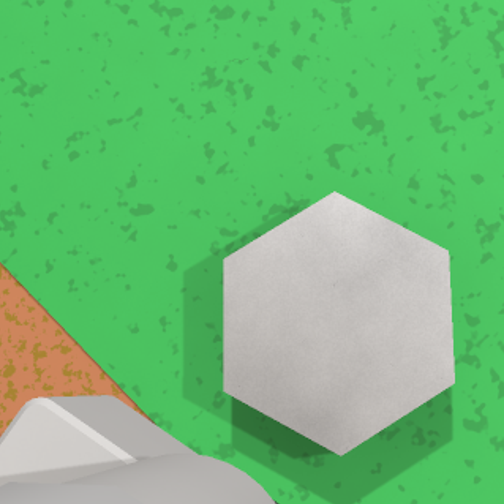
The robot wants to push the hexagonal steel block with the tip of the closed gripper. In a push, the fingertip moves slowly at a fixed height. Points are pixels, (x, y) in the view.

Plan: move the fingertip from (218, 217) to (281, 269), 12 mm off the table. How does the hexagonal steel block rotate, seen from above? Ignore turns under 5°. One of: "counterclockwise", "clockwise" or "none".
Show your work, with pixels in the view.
In the view, it goes mostly right.
The center of mass is at (339, 322).
The push's line passes through the center of mass.
Pushing right, through the center of mass, slides it with almost no turn.
Answer: none
